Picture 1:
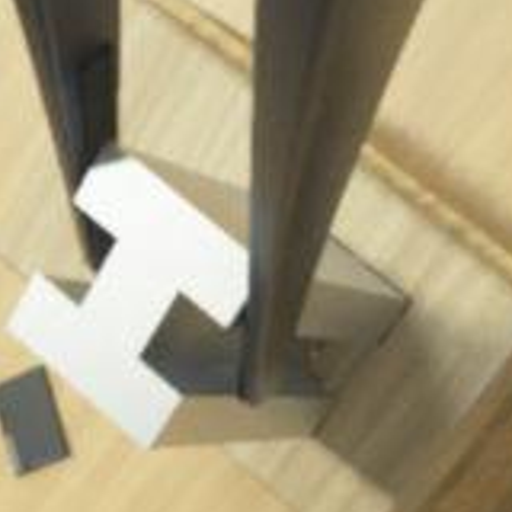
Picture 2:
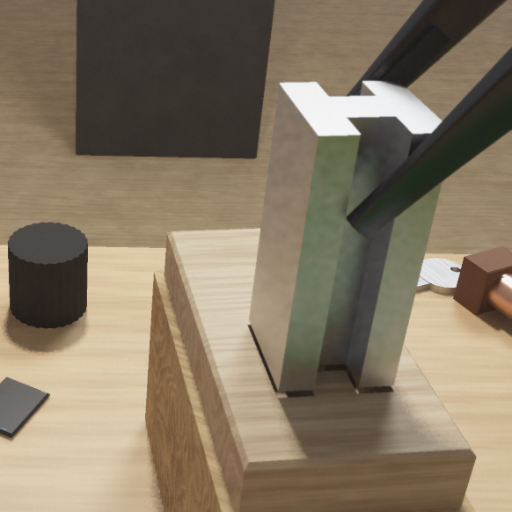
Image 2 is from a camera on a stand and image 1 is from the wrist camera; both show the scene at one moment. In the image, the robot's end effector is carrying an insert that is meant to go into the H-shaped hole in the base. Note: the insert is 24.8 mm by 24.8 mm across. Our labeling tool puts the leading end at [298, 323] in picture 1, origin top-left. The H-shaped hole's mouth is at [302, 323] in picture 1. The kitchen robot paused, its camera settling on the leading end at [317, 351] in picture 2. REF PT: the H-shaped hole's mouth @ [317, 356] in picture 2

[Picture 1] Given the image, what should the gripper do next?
It's lined up and straight, so slide it straight in.
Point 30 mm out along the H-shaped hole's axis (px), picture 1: [226, 312]
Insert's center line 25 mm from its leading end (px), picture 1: [236, 314]
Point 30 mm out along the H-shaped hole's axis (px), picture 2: [337, 241]
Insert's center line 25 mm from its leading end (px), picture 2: [334, 255]
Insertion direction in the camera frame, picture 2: [-0.02, 0.88, 0.48]
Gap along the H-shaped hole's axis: 0.15 cm
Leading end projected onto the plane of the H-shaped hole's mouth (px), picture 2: [316, 356]
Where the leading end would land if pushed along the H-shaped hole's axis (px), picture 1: [301, 323]
